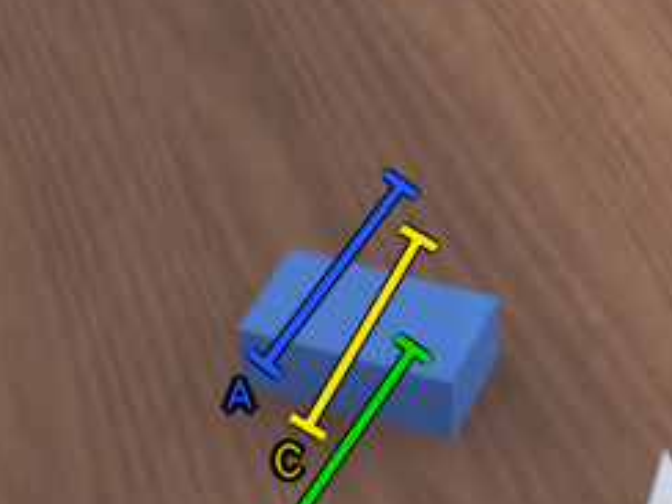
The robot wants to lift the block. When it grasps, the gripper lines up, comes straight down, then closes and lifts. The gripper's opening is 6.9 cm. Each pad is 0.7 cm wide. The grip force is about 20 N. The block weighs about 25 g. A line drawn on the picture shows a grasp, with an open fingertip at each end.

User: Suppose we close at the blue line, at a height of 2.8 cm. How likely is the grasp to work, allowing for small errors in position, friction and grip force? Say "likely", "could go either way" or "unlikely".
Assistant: unlikely
